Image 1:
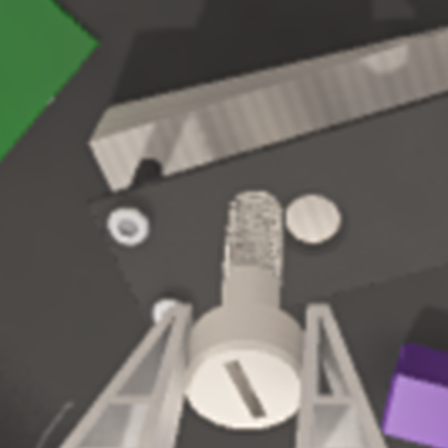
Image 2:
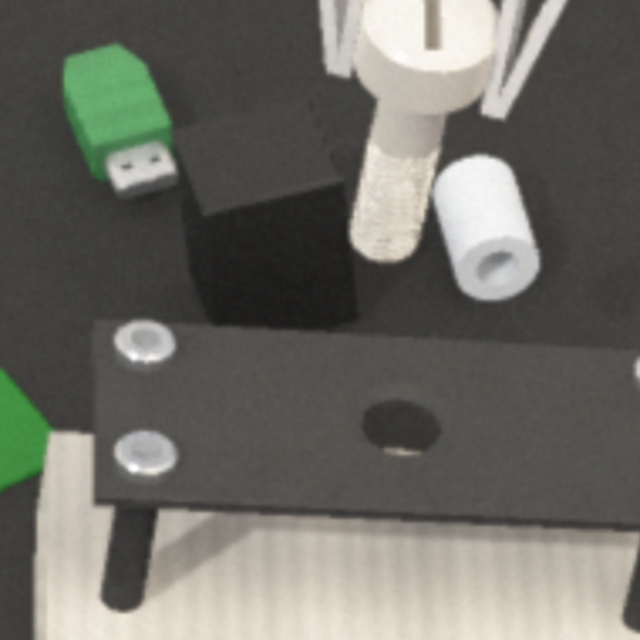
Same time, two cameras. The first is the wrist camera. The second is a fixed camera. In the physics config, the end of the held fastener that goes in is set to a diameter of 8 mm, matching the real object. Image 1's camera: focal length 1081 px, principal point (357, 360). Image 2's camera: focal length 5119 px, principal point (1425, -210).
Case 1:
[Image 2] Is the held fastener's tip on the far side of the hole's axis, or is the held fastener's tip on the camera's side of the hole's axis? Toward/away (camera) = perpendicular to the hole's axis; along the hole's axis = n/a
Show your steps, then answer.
Image 2: tip at (383, 236), hole at (402, 421)
Image 1: tip at (255, 212), hole at (312, 222)
Let g be the gap along the axis, d the offset away from image 2's camera, and s the offset to the right in image 2
s ≈ -6.2 mm
In image 2 it looks 20.4 mm out along the axis: 0.74 g + 0.68 d = 20.4
In image 1 it looks -0.9 mm out along the axis: 0.45 g - 0.87 d - 0.2 s = -0.9
Solving: g = 17.2 mm, d = 11.3 mm
Answer: far side

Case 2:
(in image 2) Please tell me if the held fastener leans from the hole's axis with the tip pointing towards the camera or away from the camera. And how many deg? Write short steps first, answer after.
If it were straight, the held fastener would be seen about 49° from end-on
It's seen about 41° from end-on
Its back end leans 49 - 41 = 8° towards the camera, so its tip points away from the camera
Answer: 8° away
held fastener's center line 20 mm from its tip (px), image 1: (251, 296)
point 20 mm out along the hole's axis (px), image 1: (307, 282)
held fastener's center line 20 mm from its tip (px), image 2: (408, 123)
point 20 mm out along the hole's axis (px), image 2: (428, 293)
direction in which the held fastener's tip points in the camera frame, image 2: [-0.28, 0.70, 0.66]
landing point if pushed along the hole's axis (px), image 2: (362, 346)
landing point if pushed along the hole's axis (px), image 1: (263, 164)
